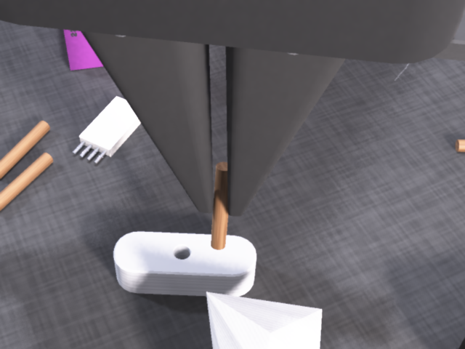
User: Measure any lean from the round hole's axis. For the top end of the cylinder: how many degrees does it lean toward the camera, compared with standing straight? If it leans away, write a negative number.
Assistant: -15°

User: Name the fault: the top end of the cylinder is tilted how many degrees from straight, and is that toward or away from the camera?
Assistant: 15 degrees away from the camera

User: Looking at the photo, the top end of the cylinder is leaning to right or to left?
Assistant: right

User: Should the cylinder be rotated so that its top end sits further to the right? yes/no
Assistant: no

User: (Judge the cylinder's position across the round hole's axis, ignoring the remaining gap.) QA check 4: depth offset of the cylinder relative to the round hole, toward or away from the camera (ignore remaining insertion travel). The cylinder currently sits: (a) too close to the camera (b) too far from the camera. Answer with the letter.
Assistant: a

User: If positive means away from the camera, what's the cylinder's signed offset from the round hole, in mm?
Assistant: -4.3 mm

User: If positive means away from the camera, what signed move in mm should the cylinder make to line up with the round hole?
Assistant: +4.3 mm

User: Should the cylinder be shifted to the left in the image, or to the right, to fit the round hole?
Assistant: It should be shifted to the left.

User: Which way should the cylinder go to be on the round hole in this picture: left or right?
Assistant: left

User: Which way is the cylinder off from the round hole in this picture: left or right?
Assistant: right
